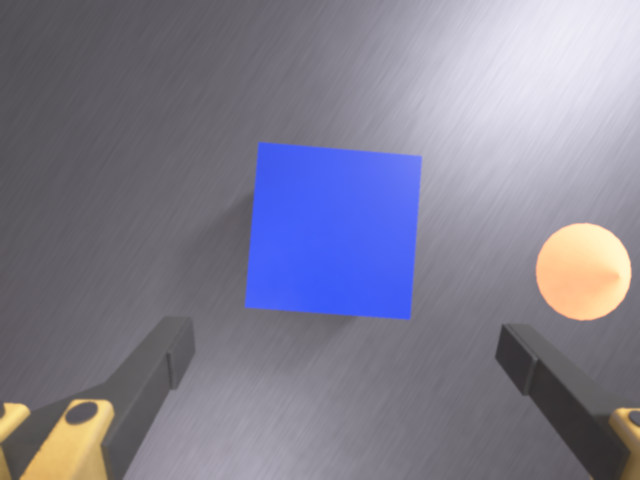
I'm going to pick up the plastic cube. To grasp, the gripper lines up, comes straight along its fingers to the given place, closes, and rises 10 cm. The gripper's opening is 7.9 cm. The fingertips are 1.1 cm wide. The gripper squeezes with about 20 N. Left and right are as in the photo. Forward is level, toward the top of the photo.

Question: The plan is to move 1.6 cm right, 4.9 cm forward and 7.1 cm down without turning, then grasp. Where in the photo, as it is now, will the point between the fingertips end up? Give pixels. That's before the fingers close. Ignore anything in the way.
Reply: (366, 192)

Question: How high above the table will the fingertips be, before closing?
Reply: 3.5 cm

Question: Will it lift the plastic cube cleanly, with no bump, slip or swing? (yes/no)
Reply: no
